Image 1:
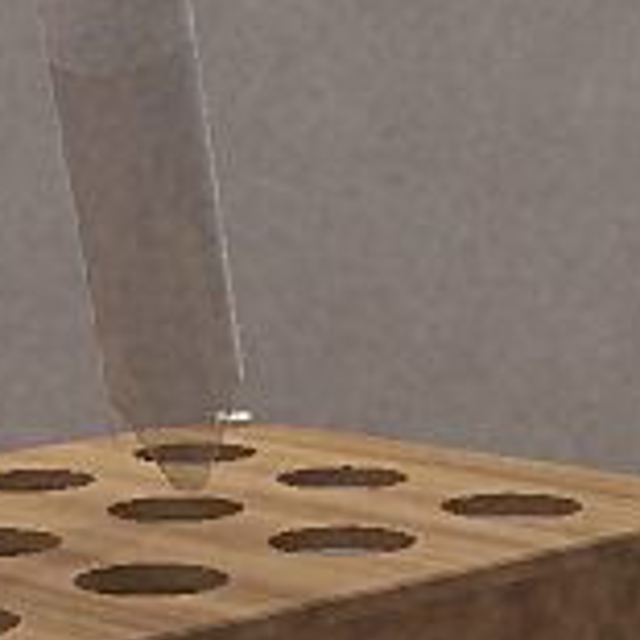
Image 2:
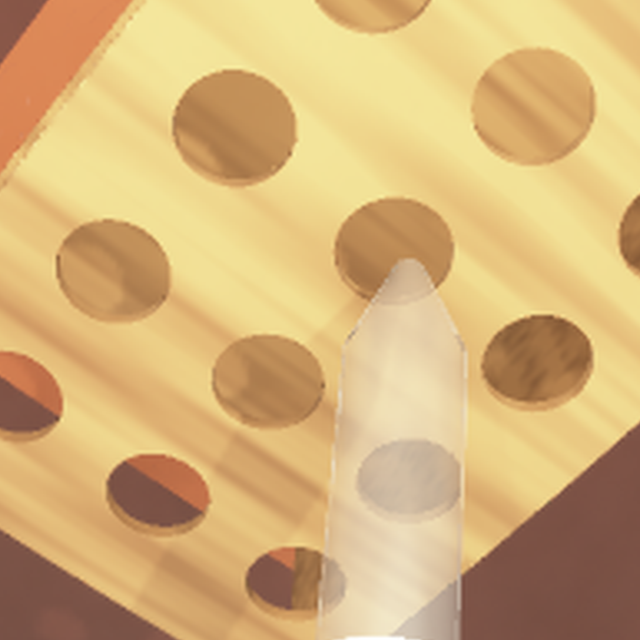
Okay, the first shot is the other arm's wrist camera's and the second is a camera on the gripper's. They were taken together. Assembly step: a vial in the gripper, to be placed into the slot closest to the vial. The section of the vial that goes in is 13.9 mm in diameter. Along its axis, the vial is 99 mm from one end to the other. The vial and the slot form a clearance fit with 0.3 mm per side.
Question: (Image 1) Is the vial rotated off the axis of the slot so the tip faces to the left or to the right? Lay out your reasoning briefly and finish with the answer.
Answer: Tip at (190, 483)
30 mm back along its center line: (148, 224)
If it were straight, that would be at (187, 187)
The difference has a component of 38.4 px to the left
At about 10.17 px/mm, that's 38.4 / 10.17 = 3.8 mm
Its back end leans asin(3.8 / 30) = 7° that way, so its tip points to the right
So: Right
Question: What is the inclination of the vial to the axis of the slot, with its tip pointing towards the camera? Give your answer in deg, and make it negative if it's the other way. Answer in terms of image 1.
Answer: -23
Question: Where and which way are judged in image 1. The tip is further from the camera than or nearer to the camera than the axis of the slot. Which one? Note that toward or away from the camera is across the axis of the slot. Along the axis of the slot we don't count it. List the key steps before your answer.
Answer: Image 1: tip at (190, 483), slot at (175, 508)
Image 2: tip at (409, 268), slot at (394, 252)
Let g be the gap along the axis, d the offset away from image 1's camera, and s the offset to the right in image 1
s ≈ 1.6 mm
In image 1 it looks 2.5 mm out along the axis: 0.98 g + 0.19 d = 2.5
In image 2 it looks 2.0 mm out along the axis: 0.44 g - 0.89 d - 0.07 s = 2.0
Solving: g = 2.7 mm, d = -1.0 mm
So: Nearer
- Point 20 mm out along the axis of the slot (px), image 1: (172, 314)
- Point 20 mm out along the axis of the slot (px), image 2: (399, 337)
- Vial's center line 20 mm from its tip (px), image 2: (401, 411)
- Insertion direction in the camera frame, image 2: [0.02, -0.46, 0.89]
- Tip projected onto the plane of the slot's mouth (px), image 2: (408, 257)
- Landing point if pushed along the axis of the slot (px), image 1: (191, 510)
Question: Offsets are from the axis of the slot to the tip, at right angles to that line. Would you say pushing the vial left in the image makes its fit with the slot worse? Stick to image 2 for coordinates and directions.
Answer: No
